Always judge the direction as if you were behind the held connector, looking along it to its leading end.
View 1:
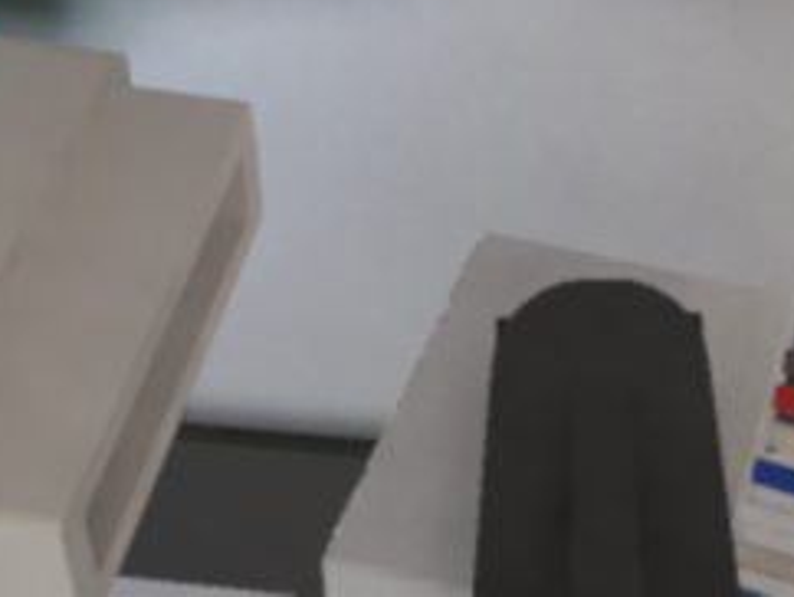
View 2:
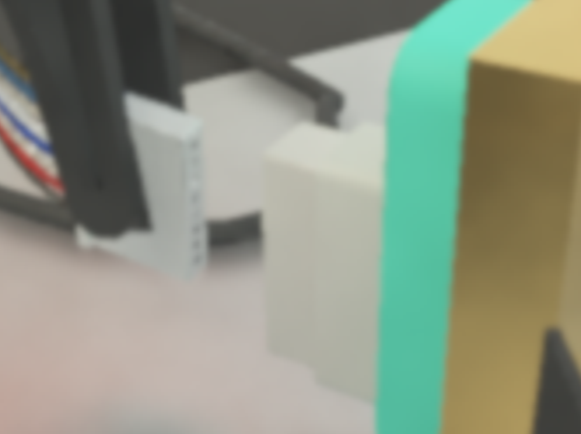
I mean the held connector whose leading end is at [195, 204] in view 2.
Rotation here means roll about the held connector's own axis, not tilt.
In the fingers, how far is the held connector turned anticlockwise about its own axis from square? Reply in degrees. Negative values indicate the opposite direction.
-9
